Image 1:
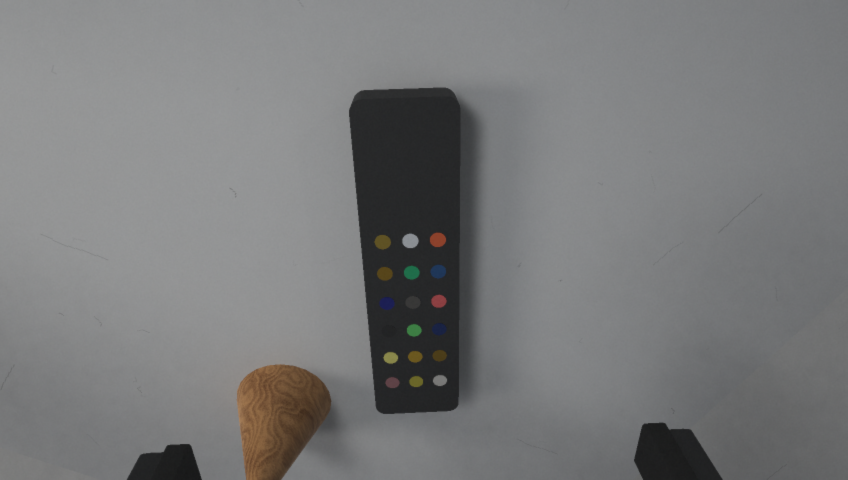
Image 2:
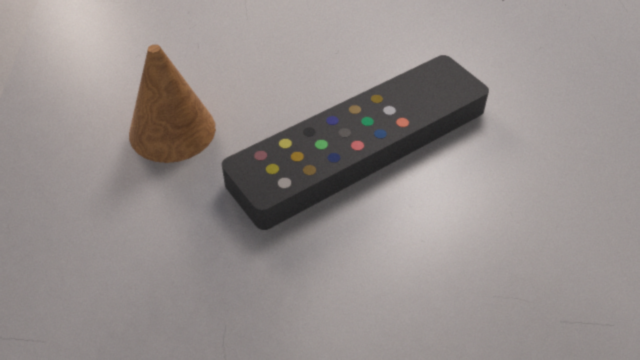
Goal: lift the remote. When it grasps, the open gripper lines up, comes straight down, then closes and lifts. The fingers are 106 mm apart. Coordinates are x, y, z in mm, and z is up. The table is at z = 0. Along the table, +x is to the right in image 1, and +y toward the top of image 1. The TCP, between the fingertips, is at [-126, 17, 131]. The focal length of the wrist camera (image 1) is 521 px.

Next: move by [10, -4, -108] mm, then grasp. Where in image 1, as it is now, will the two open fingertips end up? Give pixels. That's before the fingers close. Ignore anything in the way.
[310, 256] and [557, 247]

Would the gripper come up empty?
Yes.

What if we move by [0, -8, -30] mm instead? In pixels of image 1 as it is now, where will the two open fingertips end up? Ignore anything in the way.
[238, 396] and [591, 381]

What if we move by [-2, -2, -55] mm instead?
[249, 328] and [564, 316]

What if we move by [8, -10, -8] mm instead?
[245, 463] and [646, 444]

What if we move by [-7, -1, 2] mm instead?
[164, 473] and [611, 452]

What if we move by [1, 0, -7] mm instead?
[210, 437] and [627, 418]
